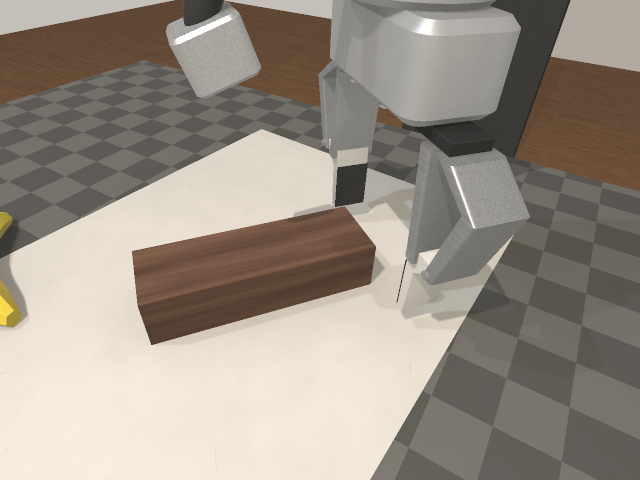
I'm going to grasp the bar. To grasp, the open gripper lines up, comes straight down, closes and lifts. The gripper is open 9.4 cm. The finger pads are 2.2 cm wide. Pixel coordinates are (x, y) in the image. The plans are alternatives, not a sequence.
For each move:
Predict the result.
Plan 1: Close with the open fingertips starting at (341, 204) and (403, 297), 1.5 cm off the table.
It's held firmly, and lifts cleanly.
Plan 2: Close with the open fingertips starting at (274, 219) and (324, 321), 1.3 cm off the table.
It's held firmly, and lifts cleanly.
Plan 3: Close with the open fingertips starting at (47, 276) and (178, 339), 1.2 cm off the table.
A finger catches its edge, and pushes it aside.
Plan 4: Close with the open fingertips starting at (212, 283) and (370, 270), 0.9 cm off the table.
A finger hits the bar on the way in.
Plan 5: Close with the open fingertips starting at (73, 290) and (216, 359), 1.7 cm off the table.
It slips out as the fingers close.
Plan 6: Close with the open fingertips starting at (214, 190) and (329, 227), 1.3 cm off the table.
A finger hits the bar on the way in.
